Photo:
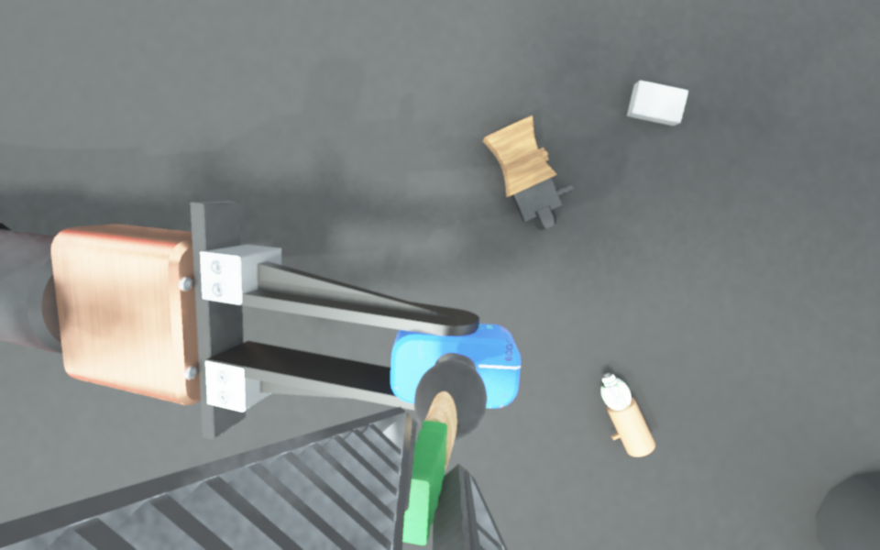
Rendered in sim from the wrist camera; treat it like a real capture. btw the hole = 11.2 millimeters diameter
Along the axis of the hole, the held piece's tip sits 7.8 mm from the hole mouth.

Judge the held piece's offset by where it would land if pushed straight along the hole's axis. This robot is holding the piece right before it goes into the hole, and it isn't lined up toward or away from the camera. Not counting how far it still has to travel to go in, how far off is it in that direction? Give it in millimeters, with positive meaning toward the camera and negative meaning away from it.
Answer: +3.2 mm
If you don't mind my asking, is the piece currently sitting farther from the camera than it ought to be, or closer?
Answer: closer
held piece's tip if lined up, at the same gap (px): x=452, y=380
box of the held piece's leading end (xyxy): [444, 354, 476, 384]
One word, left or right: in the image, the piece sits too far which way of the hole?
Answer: right
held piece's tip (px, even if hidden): x=460, y=369
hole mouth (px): x=451, y=369
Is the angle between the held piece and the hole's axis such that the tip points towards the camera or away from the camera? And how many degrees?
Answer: 0 deg
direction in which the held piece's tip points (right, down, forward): [0.18, -0.21, 0.96]
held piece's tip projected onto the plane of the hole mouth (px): x=459, y=359
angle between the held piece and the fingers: 10 deg
